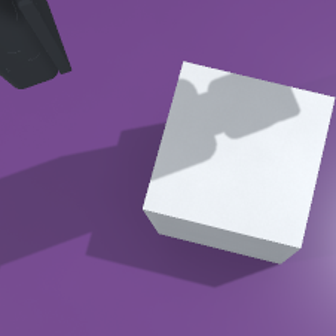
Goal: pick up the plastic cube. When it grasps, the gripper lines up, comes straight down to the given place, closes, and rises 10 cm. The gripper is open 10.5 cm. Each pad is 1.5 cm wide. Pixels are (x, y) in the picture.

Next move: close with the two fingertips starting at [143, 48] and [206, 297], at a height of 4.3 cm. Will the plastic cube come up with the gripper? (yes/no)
no
